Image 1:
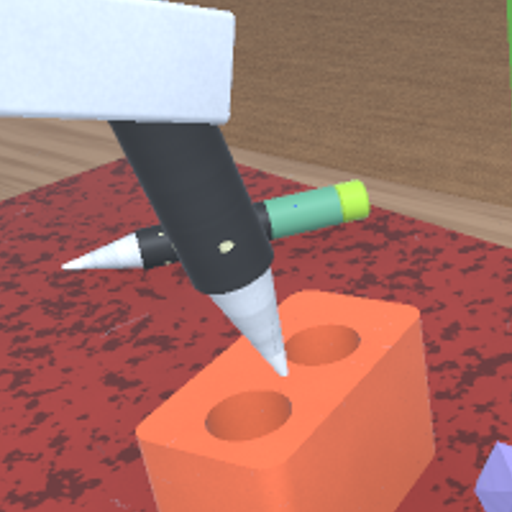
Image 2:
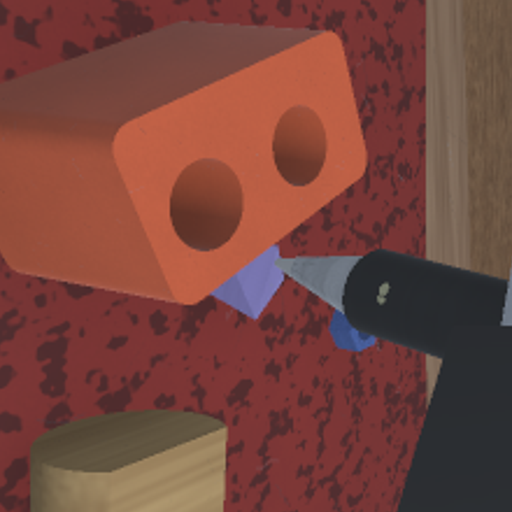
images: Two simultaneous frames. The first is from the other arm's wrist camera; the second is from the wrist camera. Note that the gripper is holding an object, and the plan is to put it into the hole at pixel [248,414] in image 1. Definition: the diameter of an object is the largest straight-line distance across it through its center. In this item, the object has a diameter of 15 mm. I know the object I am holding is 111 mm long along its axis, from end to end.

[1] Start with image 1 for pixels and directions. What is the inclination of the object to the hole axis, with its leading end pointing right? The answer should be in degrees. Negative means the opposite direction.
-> 11

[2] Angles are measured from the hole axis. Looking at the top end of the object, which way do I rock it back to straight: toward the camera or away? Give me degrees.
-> Away from the camera, 7°

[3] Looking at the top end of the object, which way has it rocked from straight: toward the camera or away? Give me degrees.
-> Toward the camera, 7°

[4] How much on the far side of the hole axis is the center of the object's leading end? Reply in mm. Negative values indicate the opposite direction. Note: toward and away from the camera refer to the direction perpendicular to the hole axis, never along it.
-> -7.0

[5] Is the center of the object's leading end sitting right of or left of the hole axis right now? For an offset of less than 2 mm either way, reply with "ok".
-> right

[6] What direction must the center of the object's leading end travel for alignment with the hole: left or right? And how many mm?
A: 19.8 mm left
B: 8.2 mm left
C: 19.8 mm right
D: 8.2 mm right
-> B
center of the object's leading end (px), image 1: (284, 374)
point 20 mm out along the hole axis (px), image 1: (230, 328)
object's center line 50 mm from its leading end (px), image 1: (177, 150)
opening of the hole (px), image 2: (208, 204)
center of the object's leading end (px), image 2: (277, 262)
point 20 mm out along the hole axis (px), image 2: (299, 218)
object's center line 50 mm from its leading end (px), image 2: (484, 322)
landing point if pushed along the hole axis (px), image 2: (226, 254)
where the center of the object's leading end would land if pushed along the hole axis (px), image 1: (294, 424)

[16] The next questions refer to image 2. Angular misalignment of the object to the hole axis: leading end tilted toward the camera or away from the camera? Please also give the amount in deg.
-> away, 13°

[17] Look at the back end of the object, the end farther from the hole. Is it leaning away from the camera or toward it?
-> Toward it

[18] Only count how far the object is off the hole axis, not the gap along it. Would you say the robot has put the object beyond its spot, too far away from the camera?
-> Yes
